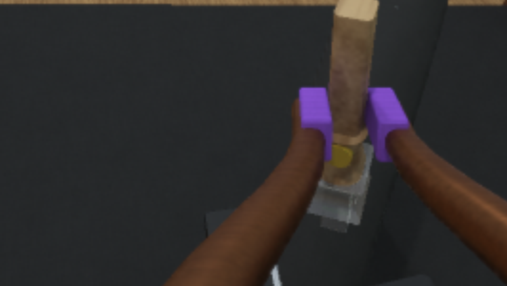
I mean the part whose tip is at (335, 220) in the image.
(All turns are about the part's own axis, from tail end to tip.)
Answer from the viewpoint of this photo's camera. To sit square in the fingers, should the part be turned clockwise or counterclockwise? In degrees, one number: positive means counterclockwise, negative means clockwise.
16
